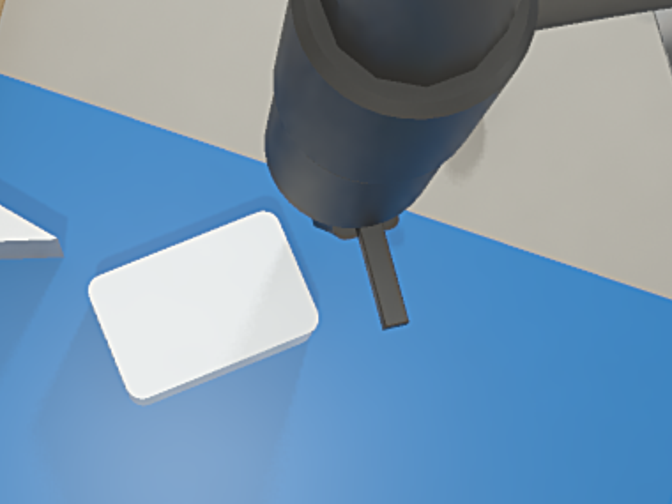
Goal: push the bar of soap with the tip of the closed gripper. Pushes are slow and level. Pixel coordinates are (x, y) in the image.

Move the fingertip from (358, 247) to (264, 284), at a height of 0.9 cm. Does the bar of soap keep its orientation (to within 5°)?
Yes
